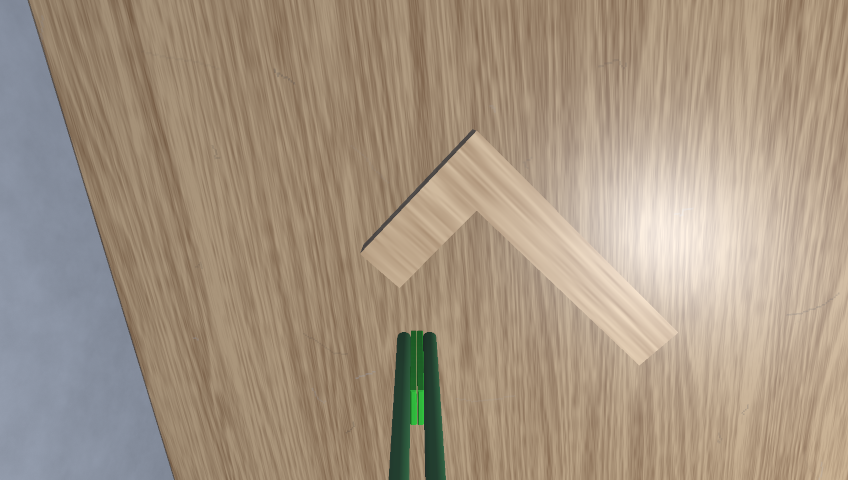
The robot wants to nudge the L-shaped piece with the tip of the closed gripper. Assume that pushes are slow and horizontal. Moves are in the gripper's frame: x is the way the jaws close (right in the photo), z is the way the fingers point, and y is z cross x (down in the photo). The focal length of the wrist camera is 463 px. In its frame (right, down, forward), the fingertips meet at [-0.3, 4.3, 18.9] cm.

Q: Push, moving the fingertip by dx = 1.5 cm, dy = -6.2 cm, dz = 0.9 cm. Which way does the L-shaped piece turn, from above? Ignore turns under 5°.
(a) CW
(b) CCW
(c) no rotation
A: a

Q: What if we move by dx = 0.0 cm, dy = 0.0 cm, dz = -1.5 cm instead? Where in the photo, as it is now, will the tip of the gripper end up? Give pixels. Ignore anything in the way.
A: [416, 369]
